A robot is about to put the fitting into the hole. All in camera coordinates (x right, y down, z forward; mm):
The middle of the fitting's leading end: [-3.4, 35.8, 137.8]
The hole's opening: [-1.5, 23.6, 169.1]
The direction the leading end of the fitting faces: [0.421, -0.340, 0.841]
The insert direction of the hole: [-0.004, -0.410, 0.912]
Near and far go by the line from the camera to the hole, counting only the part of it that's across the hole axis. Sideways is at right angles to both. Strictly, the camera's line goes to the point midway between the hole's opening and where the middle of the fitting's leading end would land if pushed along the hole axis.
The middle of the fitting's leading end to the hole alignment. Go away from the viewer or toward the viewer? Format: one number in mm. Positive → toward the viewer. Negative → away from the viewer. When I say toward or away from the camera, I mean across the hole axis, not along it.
-1.7
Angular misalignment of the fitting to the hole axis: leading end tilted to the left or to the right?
right
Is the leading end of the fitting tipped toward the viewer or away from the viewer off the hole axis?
away
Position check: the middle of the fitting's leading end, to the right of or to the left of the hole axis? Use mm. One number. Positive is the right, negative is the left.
-2.1
